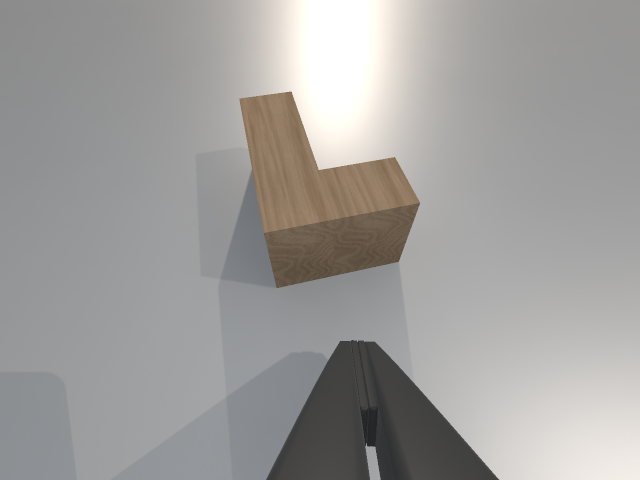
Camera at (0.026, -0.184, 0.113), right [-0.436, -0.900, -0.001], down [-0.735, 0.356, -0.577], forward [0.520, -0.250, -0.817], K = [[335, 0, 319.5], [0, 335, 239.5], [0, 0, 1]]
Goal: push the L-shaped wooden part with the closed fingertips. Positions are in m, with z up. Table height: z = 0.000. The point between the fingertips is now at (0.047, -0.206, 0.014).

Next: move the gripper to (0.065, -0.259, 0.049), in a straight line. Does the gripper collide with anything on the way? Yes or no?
No
